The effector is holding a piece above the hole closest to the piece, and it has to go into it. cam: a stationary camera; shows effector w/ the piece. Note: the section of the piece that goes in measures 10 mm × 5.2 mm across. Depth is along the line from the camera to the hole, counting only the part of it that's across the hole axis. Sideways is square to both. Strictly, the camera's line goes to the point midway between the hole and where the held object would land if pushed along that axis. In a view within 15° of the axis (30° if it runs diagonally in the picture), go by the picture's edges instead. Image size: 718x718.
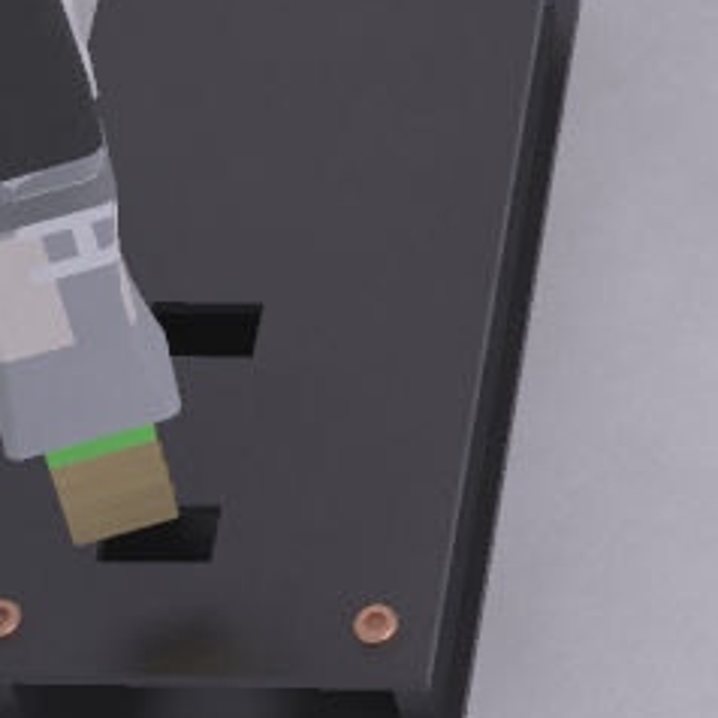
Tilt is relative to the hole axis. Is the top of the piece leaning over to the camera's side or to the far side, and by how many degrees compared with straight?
To the far side, 10 degrees.

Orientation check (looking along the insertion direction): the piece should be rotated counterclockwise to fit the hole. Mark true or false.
False

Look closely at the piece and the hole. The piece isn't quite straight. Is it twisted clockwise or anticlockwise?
anticlockwise

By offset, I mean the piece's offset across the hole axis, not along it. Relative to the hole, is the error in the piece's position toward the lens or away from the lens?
Toward the lens

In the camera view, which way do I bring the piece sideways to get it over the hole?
To the right

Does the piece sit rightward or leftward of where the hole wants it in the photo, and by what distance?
Leftward, 2.4 mm
